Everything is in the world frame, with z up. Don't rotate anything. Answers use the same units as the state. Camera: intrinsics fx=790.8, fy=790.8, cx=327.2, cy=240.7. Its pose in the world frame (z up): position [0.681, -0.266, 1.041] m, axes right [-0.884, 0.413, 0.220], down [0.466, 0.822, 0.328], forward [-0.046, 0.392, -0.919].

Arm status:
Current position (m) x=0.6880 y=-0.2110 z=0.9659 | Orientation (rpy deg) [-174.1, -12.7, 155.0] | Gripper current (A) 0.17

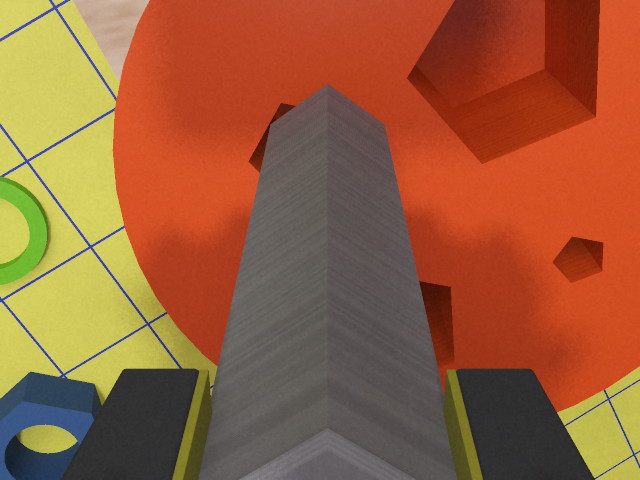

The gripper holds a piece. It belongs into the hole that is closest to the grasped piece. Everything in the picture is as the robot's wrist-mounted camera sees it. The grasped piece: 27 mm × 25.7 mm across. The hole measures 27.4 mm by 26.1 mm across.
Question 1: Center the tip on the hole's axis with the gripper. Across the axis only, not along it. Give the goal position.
x=0.6942 y=-0.2093 z=0.9644
